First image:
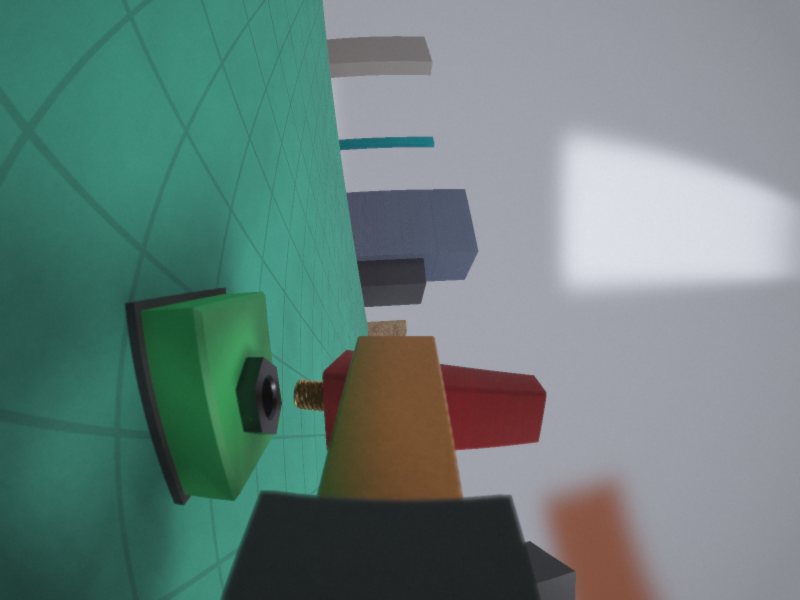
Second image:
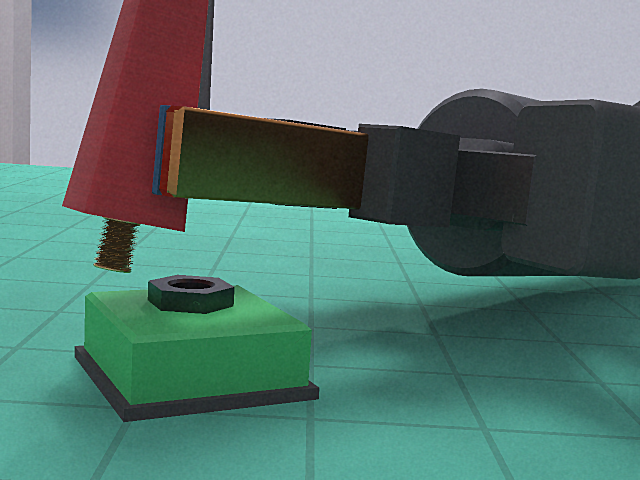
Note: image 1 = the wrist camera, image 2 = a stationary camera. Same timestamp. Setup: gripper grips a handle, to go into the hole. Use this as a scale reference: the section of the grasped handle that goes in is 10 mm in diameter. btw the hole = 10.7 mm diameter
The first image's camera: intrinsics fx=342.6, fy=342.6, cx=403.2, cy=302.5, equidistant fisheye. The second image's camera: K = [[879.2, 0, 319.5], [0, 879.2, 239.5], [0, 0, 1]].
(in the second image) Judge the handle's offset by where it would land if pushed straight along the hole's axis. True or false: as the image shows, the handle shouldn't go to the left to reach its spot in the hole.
True

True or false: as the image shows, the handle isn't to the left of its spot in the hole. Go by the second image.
False

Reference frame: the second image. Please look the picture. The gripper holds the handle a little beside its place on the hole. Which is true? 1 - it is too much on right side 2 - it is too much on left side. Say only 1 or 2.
2

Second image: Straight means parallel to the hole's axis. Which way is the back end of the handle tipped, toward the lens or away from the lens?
Away from the lens

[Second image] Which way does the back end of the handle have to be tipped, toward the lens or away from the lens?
Toward the lens

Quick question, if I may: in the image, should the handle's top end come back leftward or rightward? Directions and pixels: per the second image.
It should come back 9° leftward.
